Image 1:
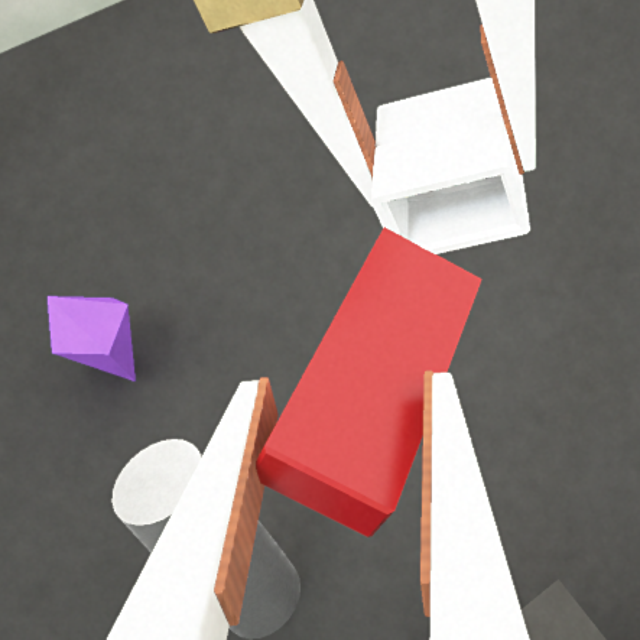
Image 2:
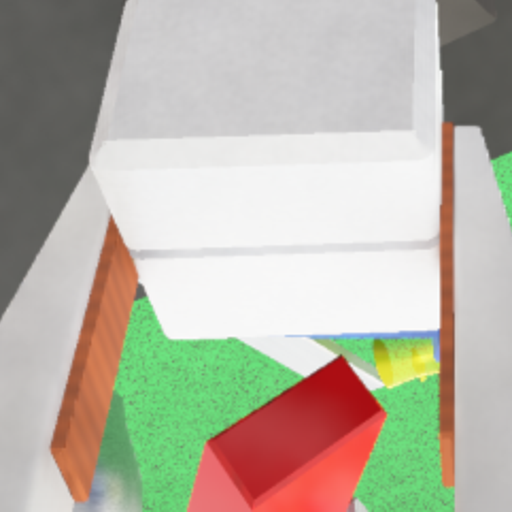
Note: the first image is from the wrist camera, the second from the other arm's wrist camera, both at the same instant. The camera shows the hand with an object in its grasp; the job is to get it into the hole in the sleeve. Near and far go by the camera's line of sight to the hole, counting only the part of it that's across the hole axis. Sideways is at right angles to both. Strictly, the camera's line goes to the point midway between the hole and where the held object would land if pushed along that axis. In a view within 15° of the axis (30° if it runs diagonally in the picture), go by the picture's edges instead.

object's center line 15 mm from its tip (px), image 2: (276, 491)
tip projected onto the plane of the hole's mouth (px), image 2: (274, 338)
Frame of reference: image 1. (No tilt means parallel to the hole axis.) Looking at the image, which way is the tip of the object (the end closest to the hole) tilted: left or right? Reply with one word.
right
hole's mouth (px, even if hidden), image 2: (312, 248)
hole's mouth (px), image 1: (452, 216)
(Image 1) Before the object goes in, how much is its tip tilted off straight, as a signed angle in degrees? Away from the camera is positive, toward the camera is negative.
+3°
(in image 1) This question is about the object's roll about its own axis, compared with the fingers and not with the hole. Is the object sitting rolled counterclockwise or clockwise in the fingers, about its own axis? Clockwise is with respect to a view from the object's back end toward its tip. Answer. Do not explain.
clockwise
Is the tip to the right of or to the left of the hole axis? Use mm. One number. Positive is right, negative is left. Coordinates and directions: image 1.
-5
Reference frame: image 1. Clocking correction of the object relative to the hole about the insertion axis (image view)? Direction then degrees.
CCW 40 deg
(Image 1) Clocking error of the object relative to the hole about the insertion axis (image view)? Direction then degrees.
CW 40 deg
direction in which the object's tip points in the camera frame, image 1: [0.25, -0.61, 0.75]
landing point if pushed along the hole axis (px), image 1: (423, 184)
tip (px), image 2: (300, 424)
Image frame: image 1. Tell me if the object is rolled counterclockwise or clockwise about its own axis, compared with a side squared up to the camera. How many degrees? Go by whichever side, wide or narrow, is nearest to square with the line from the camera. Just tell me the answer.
clockwise, 5 degrees
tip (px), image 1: (424, 266)
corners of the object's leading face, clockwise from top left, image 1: (387, 228), (478, 277), (459, 302), (372, 255)
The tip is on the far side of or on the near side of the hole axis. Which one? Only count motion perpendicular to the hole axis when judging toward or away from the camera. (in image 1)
near side
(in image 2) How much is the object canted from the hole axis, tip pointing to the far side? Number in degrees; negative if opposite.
2
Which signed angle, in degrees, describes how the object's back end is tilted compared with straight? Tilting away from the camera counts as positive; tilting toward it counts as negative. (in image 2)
-2°
